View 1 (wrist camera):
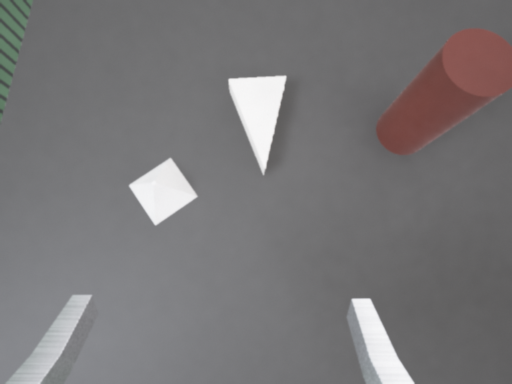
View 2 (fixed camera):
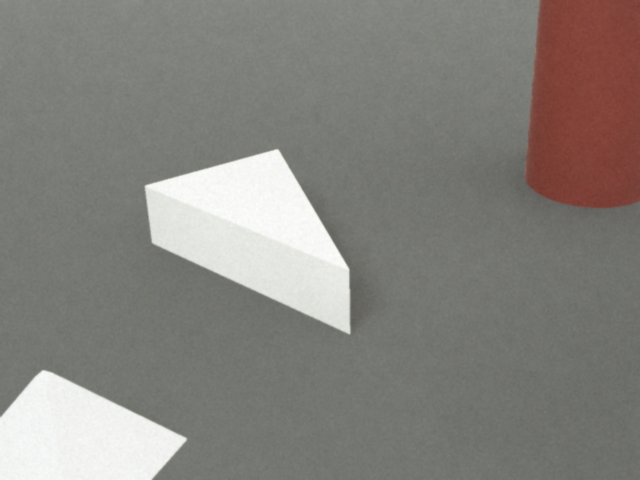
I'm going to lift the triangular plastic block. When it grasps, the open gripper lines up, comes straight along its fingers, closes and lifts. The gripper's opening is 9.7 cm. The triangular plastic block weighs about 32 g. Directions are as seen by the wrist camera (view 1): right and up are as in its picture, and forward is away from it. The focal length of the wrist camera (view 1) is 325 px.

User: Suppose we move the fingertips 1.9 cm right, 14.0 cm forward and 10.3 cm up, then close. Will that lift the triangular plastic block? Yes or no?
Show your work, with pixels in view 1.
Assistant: Open fingertips: (203, 117) and (322, 120)
Their height above the table: 1.2 cm
Way in: clear.
The fingers overlap it by 1.7 cm from their tips.
Width at the pads: 2.9 cm
Once gripped, the pads press on it about 15° from head-on.
Weight: about 32 g
Center of mass: (259, 112)
The pads can hold that.
Answer: Yes
